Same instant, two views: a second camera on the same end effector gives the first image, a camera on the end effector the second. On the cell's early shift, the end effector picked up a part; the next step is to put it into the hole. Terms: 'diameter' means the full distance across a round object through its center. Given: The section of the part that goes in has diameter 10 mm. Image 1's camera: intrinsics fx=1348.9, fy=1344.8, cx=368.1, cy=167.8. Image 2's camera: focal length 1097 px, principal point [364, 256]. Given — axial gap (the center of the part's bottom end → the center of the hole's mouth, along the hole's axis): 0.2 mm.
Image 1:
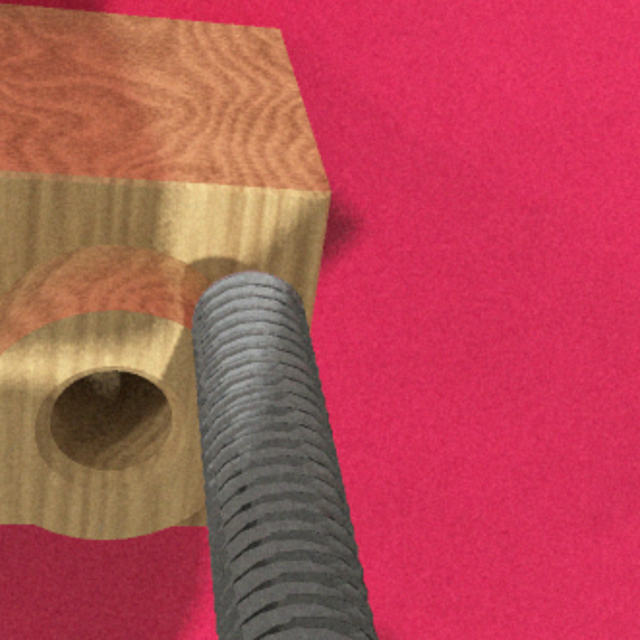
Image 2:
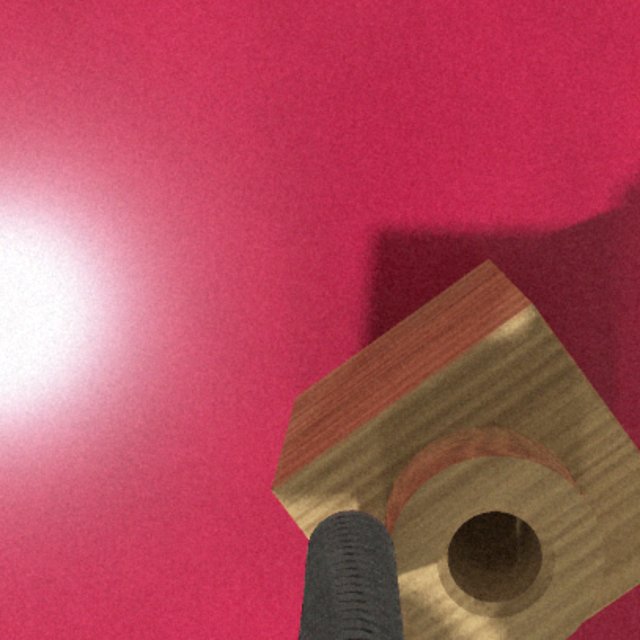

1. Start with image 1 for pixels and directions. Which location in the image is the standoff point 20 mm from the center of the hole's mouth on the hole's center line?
[108, 584]
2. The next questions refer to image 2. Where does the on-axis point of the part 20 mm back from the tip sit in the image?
[351, 627]
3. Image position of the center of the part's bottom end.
[351, 550]
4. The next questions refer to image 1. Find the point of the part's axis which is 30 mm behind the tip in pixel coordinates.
[283, 552]
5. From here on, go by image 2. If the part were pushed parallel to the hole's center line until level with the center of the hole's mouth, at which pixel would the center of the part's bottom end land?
[351, 549]
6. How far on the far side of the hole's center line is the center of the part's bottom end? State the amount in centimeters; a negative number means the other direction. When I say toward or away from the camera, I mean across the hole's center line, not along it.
-0.36
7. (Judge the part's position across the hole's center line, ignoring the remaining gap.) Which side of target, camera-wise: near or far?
Near.
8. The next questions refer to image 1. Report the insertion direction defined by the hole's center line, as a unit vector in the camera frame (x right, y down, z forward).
[-0.16, -0.41, 0.90]
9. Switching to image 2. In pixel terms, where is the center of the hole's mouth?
[496, 561]
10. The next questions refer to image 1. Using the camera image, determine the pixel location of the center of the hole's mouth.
[111, 429]
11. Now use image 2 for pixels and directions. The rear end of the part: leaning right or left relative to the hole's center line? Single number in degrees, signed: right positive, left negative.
1
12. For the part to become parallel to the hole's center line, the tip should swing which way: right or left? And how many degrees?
right, 1°
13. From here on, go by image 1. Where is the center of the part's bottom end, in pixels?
[248, 316]
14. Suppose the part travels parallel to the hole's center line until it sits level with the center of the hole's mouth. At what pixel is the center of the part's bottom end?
[247, 315]
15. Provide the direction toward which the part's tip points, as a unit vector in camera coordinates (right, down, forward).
[-0.16, -0.43, 0.89]
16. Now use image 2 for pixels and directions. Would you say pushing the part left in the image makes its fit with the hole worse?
Yes
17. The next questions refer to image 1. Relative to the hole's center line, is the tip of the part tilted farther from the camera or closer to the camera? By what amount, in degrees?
closer, 1°
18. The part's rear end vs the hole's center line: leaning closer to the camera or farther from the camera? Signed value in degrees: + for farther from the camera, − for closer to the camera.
1
